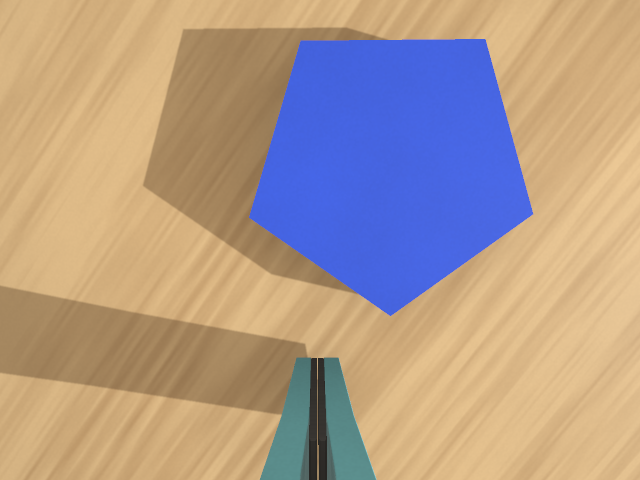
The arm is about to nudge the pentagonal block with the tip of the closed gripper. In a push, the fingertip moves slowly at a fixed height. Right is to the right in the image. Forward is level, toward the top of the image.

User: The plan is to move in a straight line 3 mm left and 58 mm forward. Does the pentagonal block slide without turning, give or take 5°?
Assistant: No

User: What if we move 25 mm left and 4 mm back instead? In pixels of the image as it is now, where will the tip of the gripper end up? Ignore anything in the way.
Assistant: [232, 404]

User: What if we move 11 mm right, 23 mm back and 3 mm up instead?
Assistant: [357, 470]

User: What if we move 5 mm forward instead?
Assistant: [317, 375]

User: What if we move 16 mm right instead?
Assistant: [372, 391]
